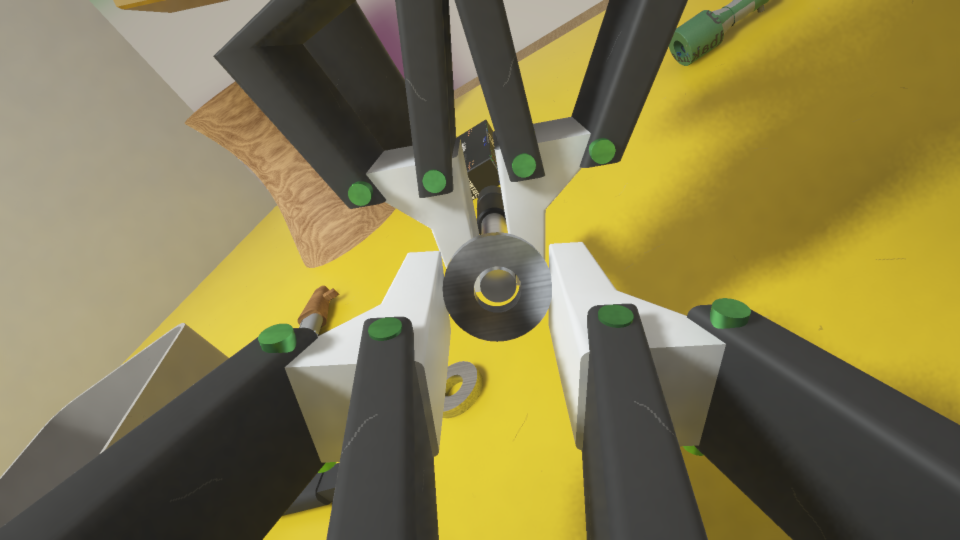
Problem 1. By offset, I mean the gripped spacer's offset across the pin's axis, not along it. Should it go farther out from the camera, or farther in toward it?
Farther out from the camera, 2 mm.

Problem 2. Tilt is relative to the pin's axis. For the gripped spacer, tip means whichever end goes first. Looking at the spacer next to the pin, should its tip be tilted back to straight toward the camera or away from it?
Its tip should be tilted back toward the camera.

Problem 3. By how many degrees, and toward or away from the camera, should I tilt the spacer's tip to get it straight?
10.5 degrees, toward the camera.
